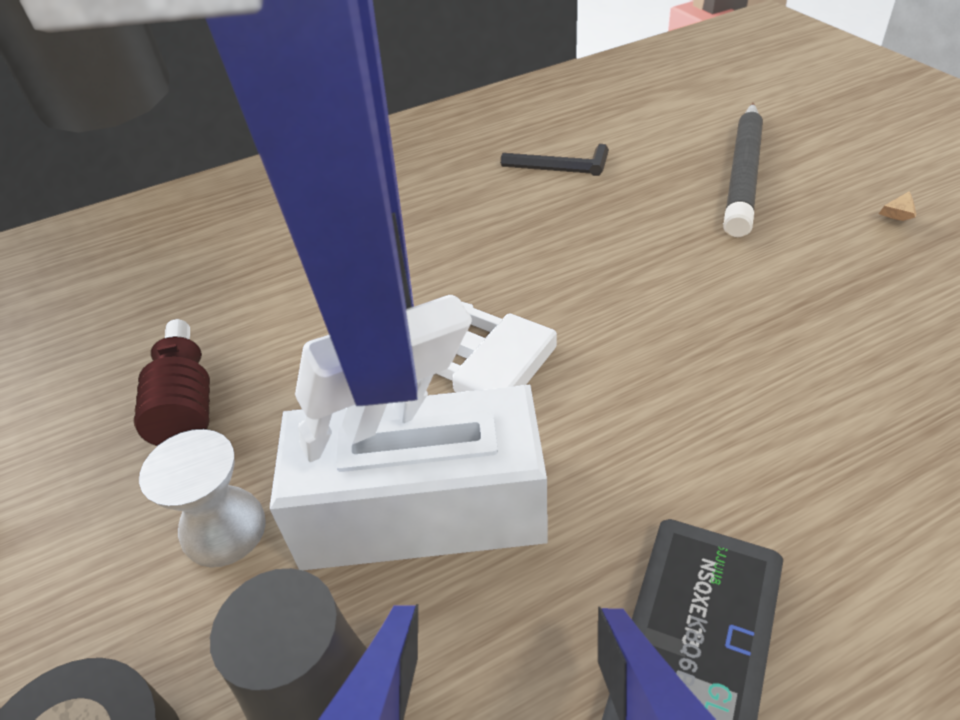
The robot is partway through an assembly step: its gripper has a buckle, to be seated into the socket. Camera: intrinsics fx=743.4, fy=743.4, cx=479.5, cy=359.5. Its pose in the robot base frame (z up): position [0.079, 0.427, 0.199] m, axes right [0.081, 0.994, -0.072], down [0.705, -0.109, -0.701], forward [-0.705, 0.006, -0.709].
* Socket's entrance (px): [416, 438]
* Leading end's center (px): [358, 431]
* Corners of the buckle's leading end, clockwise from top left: [299, 443], [403, 401], [413, 419], [309, 463]
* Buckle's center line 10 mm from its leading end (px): [364, 414]
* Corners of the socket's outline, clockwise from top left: [352, 435], [479, 421], [481, 440], [351, 454]
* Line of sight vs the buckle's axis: 27.6 degrees
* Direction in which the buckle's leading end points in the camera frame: [-0.28, 0.52, 0.81]
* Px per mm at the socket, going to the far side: 2.8
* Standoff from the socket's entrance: 6.3 mm
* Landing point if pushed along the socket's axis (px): [362, 445]
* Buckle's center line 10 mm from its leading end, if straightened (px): [351, 407]
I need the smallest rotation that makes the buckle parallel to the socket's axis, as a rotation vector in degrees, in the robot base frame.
[20, -13, 0]
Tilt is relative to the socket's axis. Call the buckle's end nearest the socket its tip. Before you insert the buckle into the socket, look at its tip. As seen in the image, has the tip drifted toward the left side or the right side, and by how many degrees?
The left side, 16.5 degrees
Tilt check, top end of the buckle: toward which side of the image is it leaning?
Right
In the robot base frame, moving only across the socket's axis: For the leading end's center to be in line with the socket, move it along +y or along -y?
+y
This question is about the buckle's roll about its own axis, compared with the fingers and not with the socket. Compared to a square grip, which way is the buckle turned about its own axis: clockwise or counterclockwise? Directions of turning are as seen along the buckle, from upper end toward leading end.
Counterclockwise
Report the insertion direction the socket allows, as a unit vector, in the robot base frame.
[0.00, 0.00, -1.00]
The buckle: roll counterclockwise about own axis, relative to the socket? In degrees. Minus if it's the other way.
28.9
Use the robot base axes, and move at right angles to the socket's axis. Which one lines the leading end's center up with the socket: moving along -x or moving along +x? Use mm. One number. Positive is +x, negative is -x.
-0.5
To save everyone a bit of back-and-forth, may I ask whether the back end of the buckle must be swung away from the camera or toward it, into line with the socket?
Away
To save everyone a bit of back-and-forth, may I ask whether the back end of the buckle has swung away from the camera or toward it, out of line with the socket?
Toward
